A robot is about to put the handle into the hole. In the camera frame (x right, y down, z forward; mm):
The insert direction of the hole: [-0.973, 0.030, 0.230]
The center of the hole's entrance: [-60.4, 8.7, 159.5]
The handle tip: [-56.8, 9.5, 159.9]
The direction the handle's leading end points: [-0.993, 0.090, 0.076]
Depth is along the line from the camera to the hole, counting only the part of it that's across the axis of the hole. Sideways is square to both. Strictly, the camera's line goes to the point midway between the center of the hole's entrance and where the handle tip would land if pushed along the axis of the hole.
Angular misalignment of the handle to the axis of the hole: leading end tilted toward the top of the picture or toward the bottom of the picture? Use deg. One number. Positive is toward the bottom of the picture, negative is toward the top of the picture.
4
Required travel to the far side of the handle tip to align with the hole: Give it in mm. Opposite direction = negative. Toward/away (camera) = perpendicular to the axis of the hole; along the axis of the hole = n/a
-1
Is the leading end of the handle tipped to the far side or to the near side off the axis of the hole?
near side
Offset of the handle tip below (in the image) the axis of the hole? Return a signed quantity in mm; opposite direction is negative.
1
